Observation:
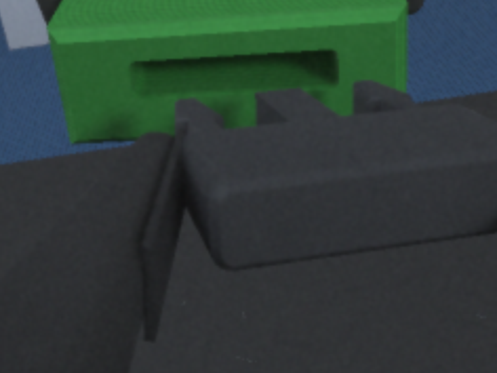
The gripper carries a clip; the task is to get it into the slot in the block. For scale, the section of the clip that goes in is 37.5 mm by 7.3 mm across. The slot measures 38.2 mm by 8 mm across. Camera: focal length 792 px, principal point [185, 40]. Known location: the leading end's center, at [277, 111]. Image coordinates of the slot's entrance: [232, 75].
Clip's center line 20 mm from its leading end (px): [320, 147]
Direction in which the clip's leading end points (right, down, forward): [-0.19, -0.17, 0.97]

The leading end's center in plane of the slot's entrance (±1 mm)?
No
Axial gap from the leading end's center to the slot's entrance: 15 mm
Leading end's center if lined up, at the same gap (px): [229, 119]
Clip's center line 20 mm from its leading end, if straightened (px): [279, 183]
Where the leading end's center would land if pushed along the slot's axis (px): [275, 67]

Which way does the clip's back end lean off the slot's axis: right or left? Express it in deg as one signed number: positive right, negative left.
16

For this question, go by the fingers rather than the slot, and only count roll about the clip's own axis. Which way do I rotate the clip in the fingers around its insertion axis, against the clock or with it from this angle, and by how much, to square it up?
With the clock, 3°

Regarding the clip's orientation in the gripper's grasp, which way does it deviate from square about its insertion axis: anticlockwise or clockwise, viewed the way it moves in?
Anticlockwise

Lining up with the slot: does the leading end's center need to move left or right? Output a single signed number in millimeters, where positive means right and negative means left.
-8

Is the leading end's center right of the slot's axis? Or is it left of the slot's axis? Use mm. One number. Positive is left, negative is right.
-8

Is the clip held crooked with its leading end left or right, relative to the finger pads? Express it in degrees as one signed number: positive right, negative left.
-17

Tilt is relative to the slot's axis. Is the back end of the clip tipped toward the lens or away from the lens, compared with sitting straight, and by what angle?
Toward the lens, 16°

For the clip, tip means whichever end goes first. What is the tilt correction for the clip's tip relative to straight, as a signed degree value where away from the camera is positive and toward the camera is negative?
-16°

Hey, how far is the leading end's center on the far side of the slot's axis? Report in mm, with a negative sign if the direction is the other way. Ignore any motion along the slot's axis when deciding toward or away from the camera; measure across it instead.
-2
